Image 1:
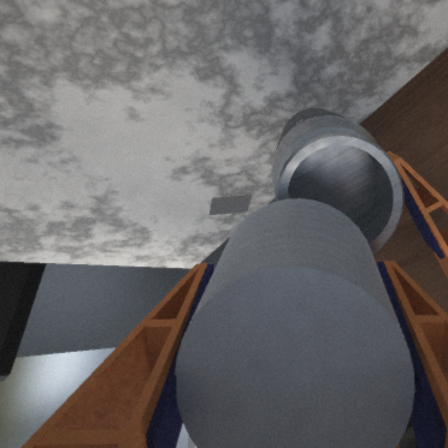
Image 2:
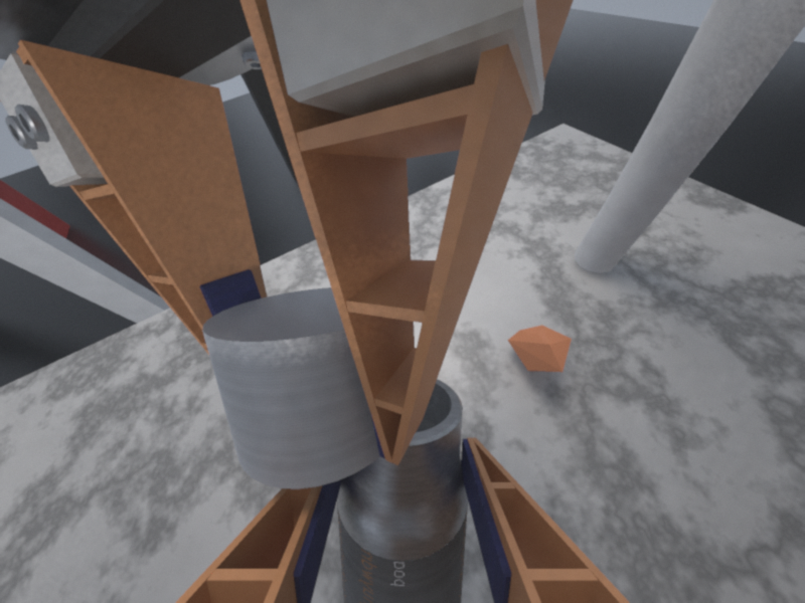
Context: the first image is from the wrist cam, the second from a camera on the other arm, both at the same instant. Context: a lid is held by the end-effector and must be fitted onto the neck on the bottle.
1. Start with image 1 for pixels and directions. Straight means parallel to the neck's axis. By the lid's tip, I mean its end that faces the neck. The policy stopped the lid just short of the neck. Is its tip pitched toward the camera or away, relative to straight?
Its tip is pitched toward the camera.
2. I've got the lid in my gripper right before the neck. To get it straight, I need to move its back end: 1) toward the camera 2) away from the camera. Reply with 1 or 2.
1
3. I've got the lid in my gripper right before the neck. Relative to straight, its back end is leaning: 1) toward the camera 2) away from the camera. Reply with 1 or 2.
2
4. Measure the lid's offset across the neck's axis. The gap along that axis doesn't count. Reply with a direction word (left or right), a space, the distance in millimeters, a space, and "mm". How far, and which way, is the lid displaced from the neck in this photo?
left 14.9 mm
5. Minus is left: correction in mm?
14.9 mm
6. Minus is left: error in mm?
-14.9 mm
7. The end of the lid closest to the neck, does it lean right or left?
It leans right.
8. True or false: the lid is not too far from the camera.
False
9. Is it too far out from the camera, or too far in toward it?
Too far out from the camera, 16.5 mm.
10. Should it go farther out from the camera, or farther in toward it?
Farther in toward the camera, 16.5 mm.
